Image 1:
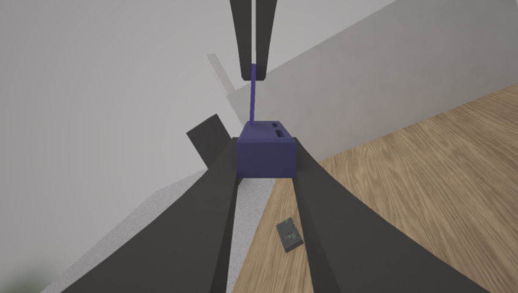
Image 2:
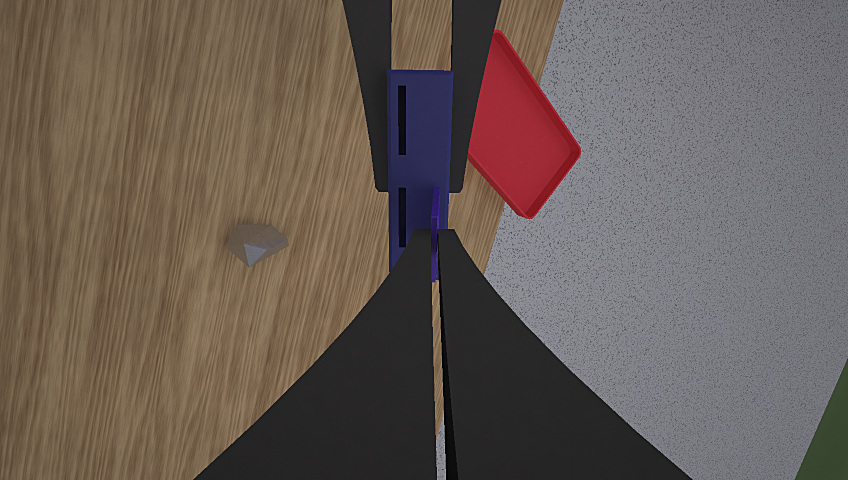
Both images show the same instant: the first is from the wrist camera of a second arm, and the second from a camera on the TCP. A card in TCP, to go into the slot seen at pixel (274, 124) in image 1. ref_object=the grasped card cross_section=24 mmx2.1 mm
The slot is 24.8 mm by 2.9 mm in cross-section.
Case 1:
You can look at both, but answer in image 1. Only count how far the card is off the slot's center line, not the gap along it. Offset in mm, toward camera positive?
1.6 mm

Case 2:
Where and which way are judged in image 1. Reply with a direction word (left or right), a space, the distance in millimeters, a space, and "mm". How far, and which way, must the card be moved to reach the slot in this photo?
right 13.4 mm

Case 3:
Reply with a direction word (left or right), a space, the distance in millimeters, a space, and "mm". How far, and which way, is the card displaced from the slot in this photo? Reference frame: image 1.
left 13.4 mm

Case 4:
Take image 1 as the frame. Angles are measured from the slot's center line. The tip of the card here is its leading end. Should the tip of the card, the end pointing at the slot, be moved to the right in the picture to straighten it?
Yes

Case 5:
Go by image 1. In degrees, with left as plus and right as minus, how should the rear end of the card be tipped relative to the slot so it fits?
+2°

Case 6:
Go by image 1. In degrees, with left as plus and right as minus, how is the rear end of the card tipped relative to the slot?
-2°

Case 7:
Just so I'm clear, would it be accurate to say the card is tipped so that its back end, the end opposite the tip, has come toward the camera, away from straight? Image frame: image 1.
No

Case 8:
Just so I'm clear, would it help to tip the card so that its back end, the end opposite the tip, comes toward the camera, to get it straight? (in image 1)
Yes
